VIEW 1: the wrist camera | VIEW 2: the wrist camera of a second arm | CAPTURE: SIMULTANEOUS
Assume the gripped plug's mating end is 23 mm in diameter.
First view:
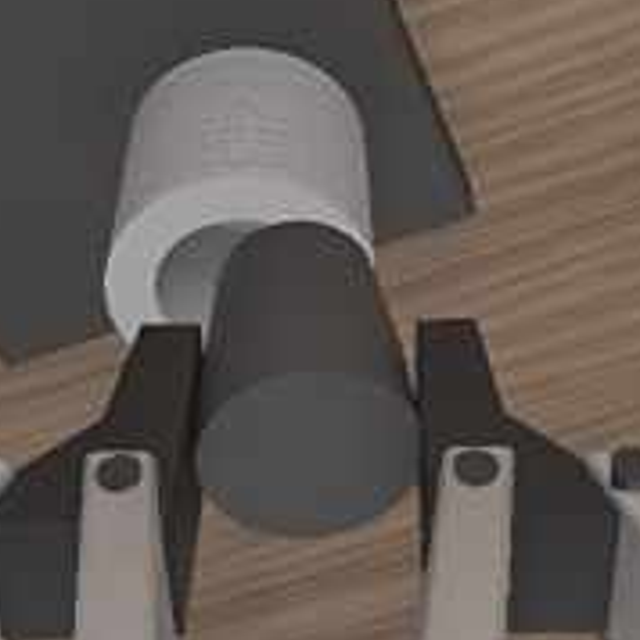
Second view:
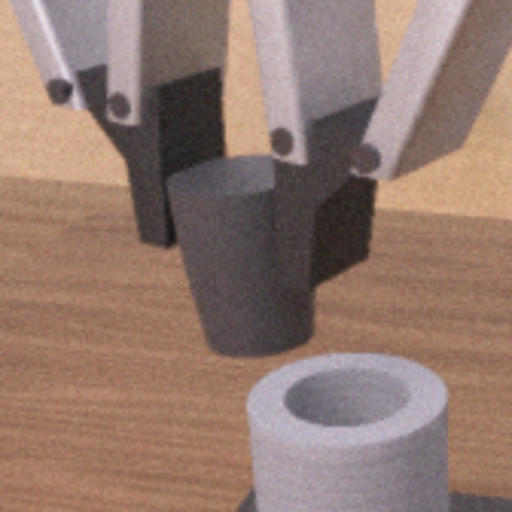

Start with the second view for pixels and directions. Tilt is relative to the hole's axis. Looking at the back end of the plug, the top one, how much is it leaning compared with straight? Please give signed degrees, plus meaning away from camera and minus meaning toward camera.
+2°

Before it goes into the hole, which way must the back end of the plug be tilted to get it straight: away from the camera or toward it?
The back end must be tilted 2° toward the camera.

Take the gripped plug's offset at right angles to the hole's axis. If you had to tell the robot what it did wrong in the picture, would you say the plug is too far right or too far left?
I'd say it's too far left.

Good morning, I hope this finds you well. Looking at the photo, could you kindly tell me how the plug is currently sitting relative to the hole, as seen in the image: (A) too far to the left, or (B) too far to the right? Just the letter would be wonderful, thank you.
A

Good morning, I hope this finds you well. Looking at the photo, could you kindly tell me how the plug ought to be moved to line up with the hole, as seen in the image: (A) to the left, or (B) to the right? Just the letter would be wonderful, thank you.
B

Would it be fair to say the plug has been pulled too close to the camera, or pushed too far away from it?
pulled

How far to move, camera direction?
5.3 mm away from the camera.

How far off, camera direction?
5.3 mm too close to the camera.

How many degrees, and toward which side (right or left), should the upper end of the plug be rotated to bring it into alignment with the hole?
3° to the right

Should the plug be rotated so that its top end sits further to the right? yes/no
yes
